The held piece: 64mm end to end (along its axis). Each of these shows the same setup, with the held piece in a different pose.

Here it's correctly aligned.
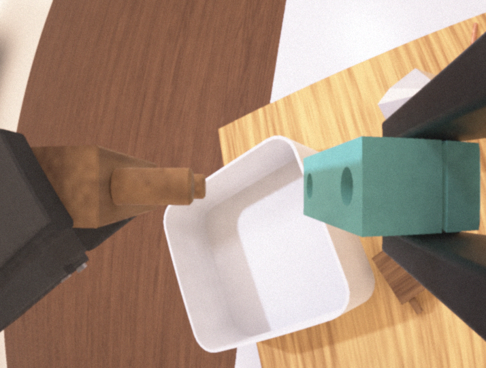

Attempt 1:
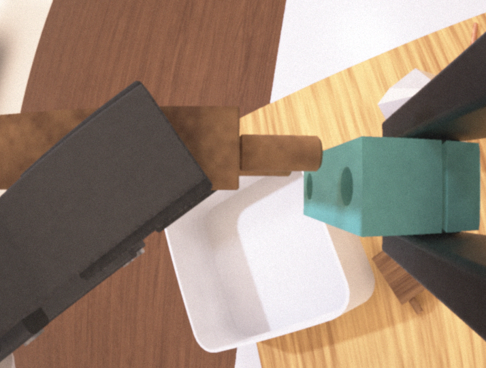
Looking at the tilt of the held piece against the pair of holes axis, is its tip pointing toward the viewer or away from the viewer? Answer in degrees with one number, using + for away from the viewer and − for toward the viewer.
0
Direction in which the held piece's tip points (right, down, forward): [0.99, 0.00, 0.15]

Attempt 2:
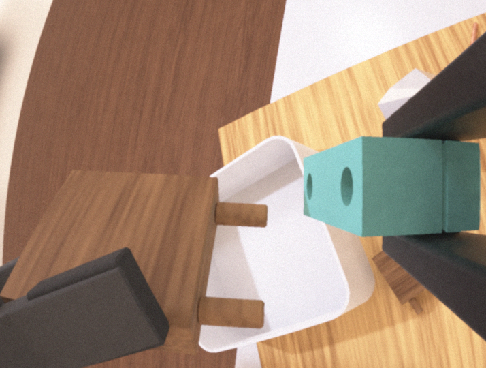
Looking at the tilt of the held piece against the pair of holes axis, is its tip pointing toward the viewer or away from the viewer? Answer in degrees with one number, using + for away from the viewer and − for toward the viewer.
-5
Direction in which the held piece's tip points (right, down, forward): [1.00, 0.05, 0.05]
